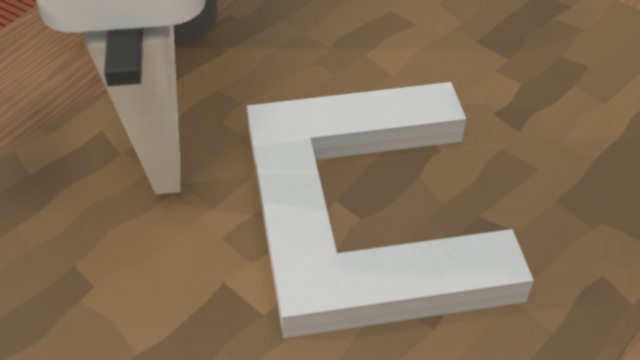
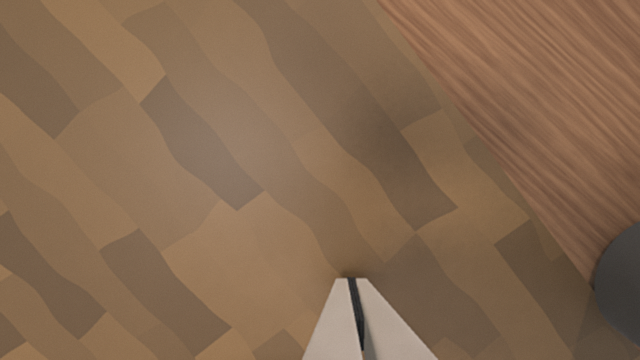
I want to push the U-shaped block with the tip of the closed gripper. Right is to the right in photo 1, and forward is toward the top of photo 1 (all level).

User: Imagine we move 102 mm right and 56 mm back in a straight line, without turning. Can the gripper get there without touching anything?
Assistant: No.
